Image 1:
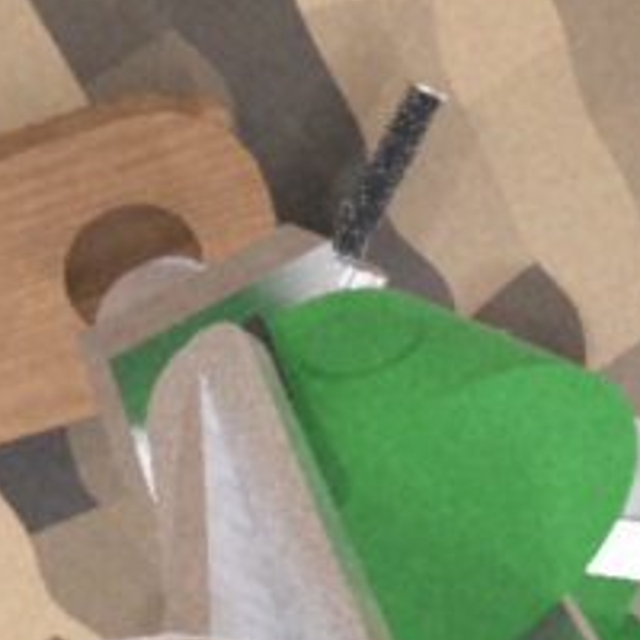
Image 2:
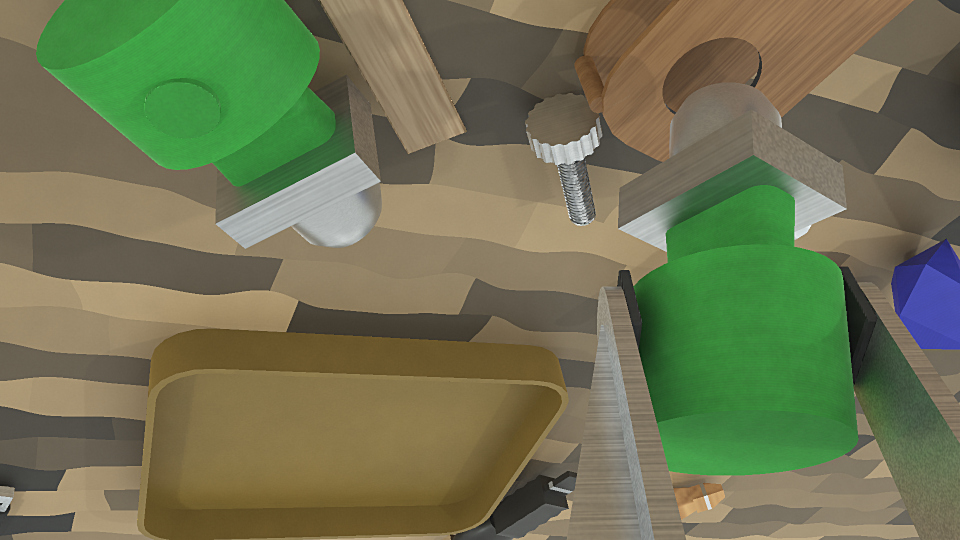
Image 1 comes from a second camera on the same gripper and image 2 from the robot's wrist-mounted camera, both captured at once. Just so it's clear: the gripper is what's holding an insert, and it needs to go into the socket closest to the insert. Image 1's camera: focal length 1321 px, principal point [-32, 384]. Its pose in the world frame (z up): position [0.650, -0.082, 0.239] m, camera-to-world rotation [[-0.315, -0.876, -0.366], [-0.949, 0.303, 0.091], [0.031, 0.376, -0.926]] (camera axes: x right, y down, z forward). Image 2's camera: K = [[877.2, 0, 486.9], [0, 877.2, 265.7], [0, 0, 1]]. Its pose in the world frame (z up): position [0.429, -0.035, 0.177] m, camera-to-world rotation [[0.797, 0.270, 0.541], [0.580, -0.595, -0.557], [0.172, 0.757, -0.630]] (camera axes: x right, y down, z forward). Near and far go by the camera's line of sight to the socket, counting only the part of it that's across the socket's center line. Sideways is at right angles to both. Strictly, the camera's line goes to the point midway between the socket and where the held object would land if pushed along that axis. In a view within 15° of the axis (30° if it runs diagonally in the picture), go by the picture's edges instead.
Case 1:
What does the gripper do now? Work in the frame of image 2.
Tilt the insert's tail end 19.7° right and 2.2° towards the camera, pivoting on its tip. Move the insert 1 mm right and 4 mm away from the camera. Then guide it straight in.
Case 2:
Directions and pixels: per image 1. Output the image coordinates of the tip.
[148, 321]
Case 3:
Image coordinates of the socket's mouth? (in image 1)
[133, 272]
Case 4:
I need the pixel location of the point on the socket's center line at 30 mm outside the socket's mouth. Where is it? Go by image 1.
[162, 330]
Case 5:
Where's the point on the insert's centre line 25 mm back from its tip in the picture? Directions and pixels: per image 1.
[229, 371]
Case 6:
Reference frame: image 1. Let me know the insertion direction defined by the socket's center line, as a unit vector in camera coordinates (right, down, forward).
[-0.03, -0.38, 0.93]
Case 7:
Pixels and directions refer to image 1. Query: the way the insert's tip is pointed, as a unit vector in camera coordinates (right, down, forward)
[-0.37, -0.34, 0.87]
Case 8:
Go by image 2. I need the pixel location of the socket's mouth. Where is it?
[712, 80]
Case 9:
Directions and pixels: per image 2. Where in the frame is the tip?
[724, 110]
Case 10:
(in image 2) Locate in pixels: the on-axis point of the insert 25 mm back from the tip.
[726, 203]
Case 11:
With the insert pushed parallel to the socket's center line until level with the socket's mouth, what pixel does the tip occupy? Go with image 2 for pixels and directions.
[703, 71]
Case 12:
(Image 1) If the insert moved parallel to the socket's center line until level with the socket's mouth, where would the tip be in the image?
[135, 294]
